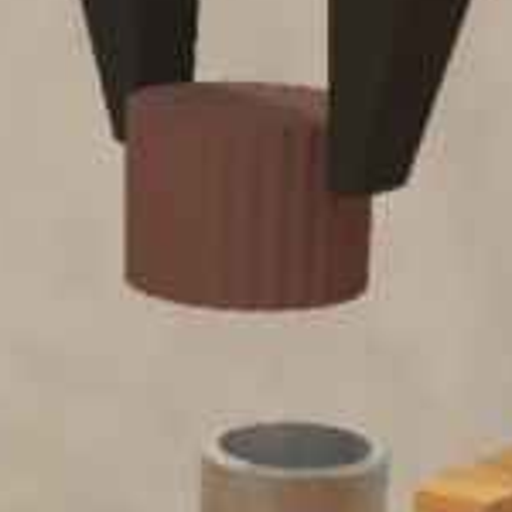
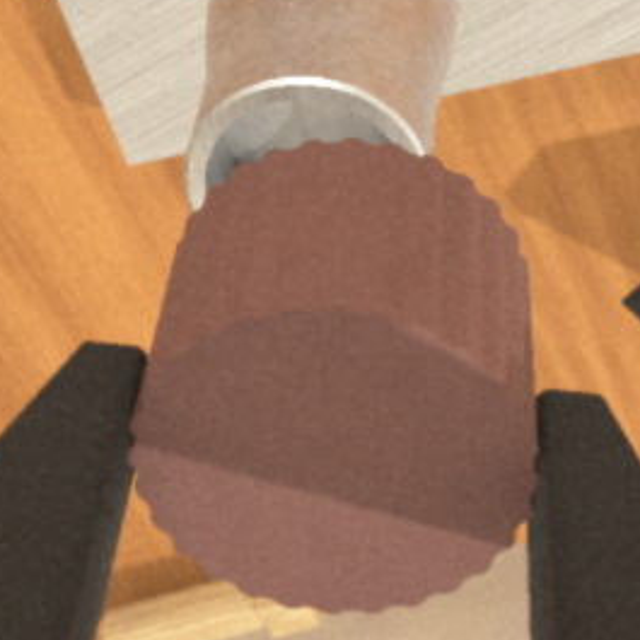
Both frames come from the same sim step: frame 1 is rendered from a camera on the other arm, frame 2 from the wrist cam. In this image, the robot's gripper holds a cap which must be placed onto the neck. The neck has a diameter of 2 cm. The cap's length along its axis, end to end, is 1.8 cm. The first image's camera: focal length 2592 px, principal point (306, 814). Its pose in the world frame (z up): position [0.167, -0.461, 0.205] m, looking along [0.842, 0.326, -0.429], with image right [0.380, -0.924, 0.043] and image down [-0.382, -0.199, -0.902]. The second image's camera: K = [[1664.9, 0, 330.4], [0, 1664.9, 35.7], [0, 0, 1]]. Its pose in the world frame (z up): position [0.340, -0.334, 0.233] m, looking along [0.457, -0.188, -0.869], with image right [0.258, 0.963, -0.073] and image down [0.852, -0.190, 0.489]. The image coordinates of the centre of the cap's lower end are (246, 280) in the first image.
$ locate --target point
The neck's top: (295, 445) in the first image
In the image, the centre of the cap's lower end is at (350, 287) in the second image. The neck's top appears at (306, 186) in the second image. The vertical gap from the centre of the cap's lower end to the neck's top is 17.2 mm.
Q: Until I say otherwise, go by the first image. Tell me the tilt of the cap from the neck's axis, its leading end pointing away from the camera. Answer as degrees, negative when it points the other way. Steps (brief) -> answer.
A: If it were straight, the cap would be seen about 76° from end-on
It's seen about 76° from end-on
Its tail end leans 76 - 76 = 0°
Final answer: 0

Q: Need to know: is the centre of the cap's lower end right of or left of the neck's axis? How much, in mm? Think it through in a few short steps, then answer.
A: Leading end at (246, 280), neck at (295, 445)
Gap along the axis ≈ 17.2 mm
Pushed straight on, it lands at (240, 442)
Its miss has a component of 54.9 px left
Scale that way ≈ 9.51 px/mm
Offset = 54.9 / 9.51 = 5.8 mm
Final answer: Left, 5.8 mm
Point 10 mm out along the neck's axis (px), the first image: (299, 352)
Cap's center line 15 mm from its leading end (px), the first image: (251, 132)
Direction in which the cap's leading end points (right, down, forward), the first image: [-0.04, 0.90, 0.43]
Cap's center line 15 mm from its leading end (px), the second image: (335, 437)
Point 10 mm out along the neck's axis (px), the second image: (294, 262)
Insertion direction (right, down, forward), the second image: [0.07, -0.49, 0.87]
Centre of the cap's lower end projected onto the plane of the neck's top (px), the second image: (364, 153)
